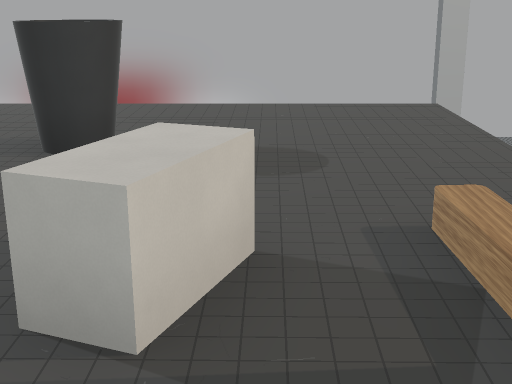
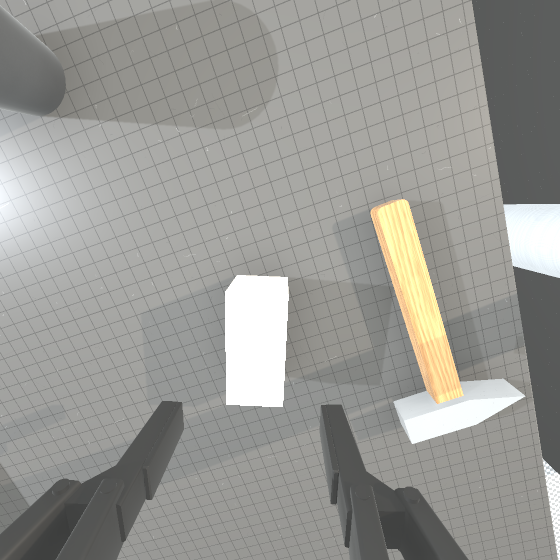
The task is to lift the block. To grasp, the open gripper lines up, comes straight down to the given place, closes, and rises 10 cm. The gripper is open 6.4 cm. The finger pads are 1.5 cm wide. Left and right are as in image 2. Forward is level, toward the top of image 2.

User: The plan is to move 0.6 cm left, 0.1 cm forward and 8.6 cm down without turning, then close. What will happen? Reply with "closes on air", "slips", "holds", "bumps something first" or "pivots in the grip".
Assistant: closes on air
